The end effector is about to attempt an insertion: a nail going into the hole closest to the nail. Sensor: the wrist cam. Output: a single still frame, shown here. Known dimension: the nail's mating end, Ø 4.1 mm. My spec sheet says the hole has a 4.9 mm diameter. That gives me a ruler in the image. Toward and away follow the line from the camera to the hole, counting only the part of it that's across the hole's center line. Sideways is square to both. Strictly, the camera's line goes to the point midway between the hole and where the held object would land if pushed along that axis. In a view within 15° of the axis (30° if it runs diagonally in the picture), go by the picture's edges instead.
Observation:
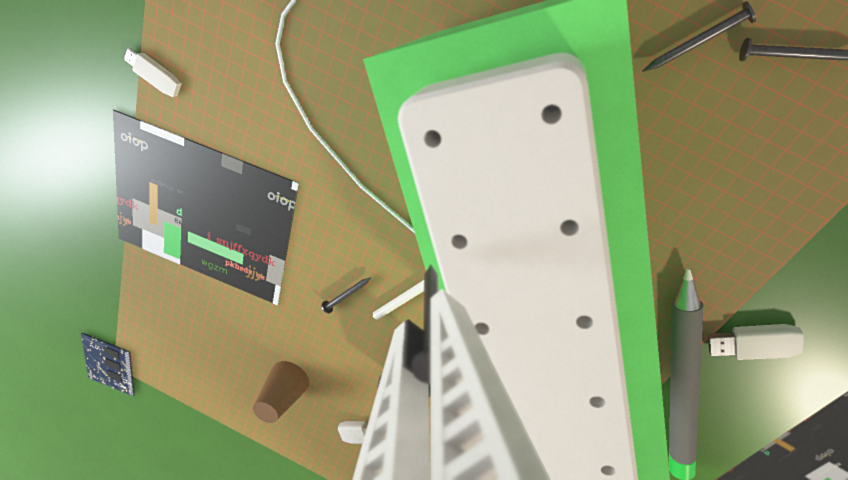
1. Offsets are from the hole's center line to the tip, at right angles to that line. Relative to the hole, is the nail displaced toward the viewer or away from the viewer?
Away from the viewer

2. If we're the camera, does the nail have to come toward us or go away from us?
toward us

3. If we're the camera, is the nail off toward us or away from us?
away from us

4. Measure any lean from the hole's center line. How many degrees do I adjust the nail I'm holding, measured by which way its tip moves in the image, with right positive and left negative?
14°

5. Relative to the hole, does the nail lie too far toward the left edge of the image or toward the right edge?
It lies too far toward the left edge.
